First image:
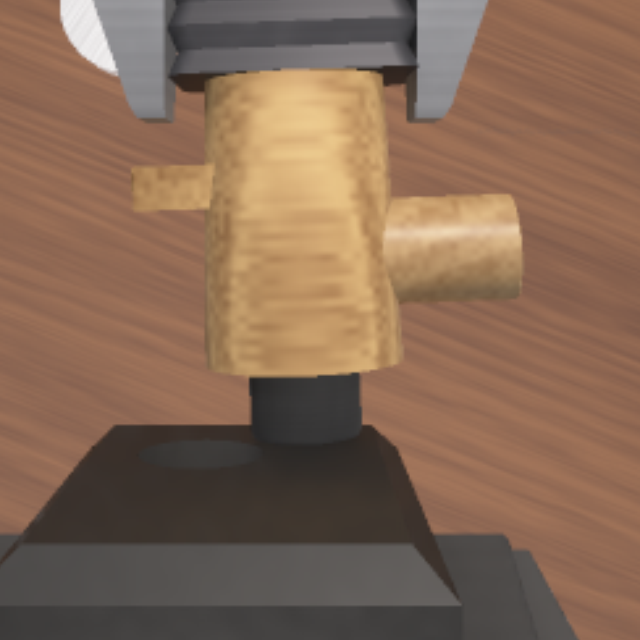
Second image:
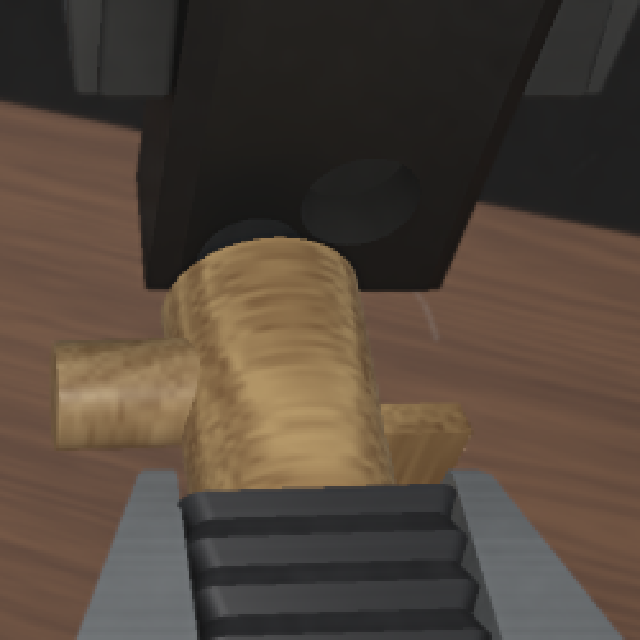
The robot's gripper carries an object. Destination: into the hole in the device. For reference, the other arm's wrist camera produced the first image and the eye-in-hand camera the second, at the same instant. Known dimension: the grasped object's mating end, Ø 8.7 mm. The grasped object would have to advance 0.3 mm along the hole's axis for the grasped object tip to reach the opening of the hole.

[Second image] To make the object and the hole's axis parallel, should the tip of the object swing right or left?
right
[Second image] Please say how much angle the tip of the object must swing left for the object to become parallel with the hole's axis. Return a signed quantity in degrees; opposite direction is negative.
-2
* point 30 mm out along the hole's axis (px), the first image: (205, 45)
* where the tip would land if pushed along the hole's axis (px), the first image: (306, 437)
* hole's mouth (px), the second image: (360, 203)
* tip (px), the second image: (249, 255)
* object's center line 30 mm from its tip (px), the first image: (292, 51)
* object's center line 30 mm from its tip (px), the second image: (304, 572)
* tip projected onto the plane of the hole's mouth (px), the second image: (249, 252)
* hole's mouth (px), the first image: (201, 453)
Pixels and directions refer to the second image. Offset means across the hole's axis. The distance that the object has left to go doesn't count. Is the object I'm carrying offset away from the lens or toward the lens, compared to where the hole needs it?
It's offset away from the lens.
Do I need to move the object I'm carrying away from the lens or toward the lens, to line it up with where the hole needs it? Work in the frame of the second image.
I need to move it toward the lens.
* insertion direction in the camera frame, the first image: [0.00, 0.99, -0.13]
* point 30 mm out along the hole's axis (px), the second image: (419, 526)
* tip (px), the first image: (306, 433)
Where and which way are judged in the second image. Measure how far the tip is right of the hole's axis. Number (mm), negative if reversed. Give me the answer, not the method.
-9.0
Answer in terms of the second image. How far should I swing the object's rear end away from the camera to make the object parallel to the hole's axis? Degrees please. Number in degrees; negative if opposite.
-1
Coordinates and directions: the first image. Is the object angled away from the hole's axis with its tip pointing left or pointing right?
right
